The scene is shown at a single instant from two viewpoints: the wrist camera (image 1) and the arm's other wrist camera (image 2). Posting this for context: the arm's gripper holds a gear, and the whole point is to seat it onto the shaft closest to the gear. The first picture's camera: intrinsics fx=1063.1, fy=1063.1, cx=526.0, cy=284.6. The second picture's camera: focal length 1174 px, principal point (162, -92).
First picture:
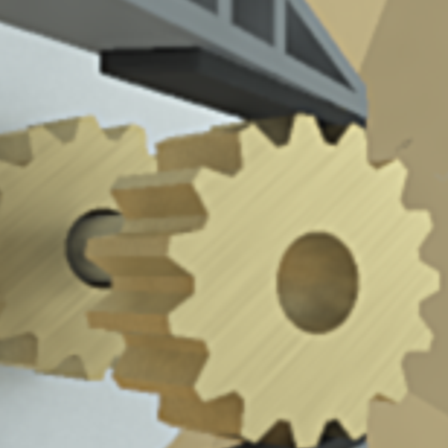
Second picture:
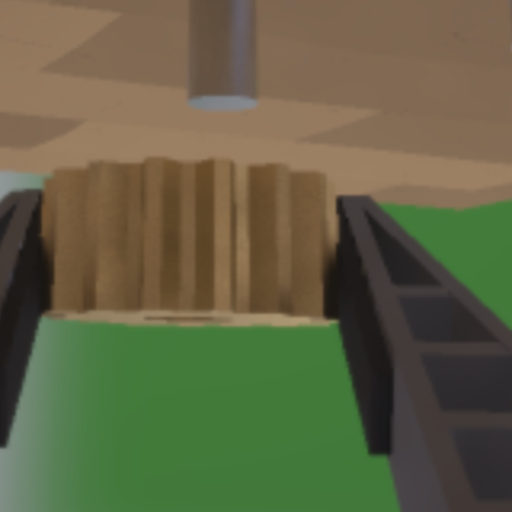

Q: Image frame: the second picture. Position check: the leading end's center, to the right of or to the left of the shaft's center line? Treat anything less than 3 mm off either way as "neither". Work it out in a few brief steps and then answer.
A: Leading end at (189, 183), shaft at (222, 103)
Gap along the axis ≈ 9.3 mm
Pushed straight on, it lands at (190, 101)
Its miss has a component of 32.4 px to the left
Scale that way ≈ 8.65 px/mm
Offset = 32.4 / 8.65 = 3.7 mm
So: Left
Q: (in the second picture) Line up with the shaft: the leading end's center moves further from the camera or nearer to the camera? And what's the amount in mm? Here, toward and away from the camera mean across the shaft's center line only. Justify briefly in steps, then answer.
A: The second picture: leading end at (189, 183), shaft at (222, 103)
The first picture: leading end at (232, 281), shaft at (190, 246)
Let g be the gap along the axis, d the offset away from the second picture's camera, and s the offset to the right in the second picture
s ≈ -3.7 mm
In the second picture it looks 8.9 mm out along the axis: 0.98 g + 0.22 d = 8.9
In the first picture it looks 4.2 mm out along the axis: 0.52 g + 0.85 d + 0.02 s = 4.2
Solving: g = 9.2 mm, d = -0.6 mm
So: 0.6 mm further
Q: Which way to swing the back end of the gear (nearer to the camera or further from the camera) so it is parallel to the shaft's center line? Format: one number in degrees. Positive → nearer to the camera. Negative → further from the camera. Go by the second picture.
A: 0
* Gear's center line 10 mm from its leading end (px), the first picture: (290, 282)
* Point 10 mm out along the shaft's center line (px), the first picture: (242, 245)
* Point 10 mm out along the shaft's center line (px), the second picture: (222, 191)
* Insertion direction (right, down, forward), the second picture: [0.02, -0.93, 0.38]
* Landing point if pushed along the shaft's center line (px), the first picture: (184, 280)
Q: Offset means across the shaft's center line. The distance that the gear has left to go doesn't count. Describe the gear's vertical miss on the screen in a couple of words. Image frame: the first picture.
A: Too far down
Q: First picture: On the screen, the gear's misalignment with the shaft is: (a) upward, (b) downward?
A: (b) downward
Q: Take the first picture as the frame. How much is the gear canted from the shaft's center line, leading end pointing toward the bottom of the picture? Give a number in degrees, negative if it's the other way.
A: 0
